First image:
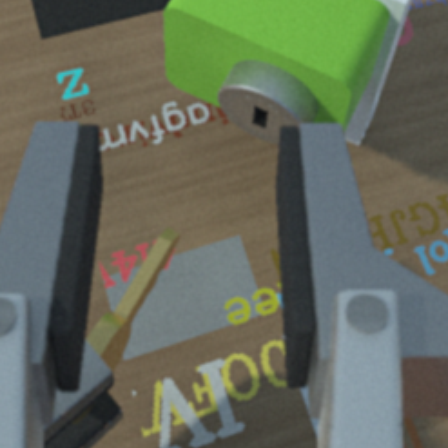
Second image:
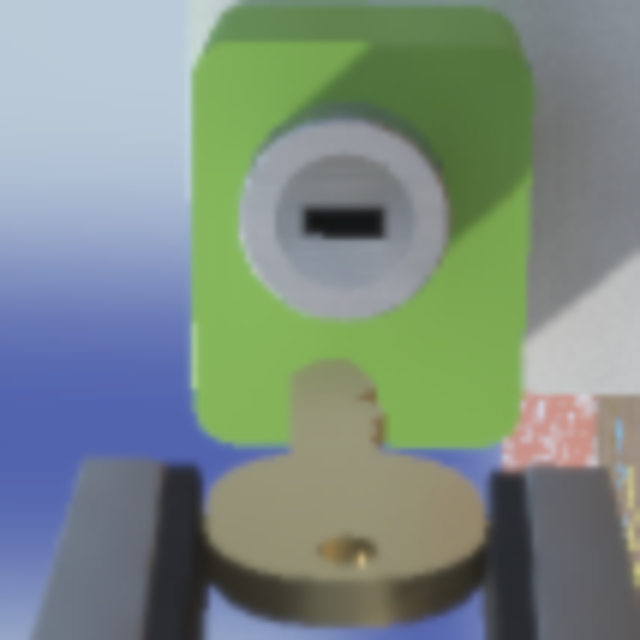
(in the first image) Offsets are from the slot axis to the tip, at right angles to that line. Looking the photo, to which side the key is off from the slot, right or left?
Left
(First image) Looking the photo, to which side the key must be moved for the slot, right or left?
Right
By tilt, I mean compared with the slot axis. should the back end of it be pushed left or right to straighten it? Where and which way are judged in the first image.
right
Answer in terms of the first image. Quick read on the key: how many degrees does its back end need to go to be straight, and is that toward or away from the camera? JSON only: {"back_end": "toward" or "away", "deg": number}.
{"back_end": "toward", "deg": 3}
